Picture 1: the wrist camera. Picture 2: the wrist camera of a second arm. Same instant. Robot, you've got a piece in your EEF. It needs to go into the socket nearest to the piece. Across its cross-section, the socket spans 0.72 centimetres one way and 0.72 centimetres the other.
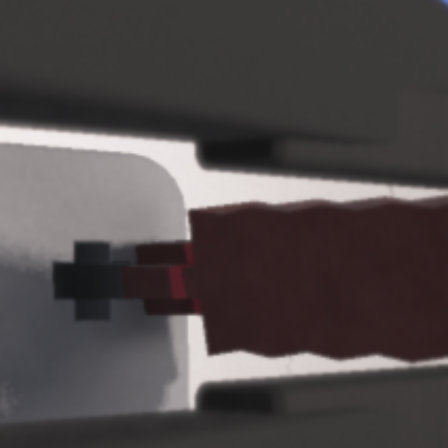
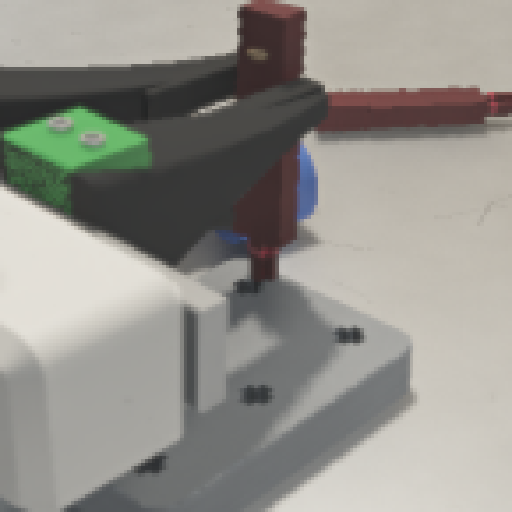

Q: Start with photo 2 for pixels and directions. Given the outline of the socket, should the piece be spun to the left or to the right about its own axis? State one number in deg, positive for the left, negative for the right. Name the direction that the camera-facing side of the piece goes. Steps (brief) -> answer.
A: Across its tip, its midline runs from x=251, y=271 to x=275, y=280
Matched to the socket, that would run from x=253, y=270 to x=273, y=280
So it's rolled about 9° to the right
So: +9
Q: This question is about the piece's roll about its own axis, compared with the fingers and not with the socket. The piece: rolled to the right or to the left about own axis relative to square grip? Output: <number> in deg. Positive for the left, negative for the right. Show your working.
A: Across its tip, its midline runs from x=251, y=271 to x=275, y=280
Square in the fingers, that would run from x=253, y=270 to x=273, y=280
So it's rolled about 9° to the right
So: -9
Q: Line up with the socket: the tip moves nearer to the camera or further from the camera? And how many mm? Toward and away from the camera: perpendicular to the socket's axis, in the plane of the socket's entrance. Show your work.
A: Photo 2: tip at x=263, y=275, socket at x=248, y=286
Photo 1: tip at x=153, y=277, socket at x=93, y=280
Let g be the gap along the axis, d the offset away from photo 2's camera, and s the offset to the right in photo 2
s ≈ 3.7 mm
In photo 2 it looks 2.4 mm out along the axis: 0.86 g + 0.52 d = 2.4
In photo 1 it looks -0.1 mm across the axis (down is positive): -0.66 d + 0.75 s = -0.1
Solving: g = 0.2 mm, d = 4.4 mm
So: nearer, 4.4 mm
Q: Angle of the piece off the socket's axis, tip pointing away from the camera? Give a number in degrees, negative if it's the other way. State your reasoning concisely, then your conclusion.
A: Tip at x=263, y=275
50 mm back along its center line: x=270, y=72
If it were straight, that would be at x=259, y=73
The difference has a component of 0.8 px further from the camera
At about 1.79 px/mm, that's 0.8 / 1.79 = 0.4 mm
Its rear end leans asin(0.4 / 50) = 0° that way
So: 0
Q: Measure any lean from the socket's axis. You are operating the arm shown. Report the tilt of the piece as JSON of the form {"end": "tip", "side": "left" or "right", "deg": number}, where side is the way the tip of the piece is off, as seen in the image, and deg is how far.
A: {"end": "tip", "side": "left", "deg": 3}
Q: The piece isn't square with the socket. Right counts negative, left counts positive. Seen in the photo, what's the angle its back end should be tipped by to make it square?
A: 3°
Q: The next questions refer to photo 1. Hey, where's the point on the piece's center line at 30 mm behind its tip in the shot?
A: x=387, y=277
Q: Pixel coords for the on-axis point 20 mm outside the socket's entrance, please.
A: x=238, y=274
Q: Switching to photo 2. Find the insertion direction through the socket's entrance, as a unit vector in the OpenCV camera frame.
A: [-0.02, 0.81, 0.59]
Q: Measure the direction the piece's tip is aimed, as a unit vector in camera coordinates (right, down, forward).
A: [-0.06, 0.81, 0.58]
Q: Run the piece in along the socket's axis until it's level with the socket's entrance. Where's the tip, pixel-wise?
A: x=263, y=276
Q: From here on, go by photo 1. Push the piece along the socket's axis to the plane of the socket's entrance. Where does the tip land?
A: x=151, y=277
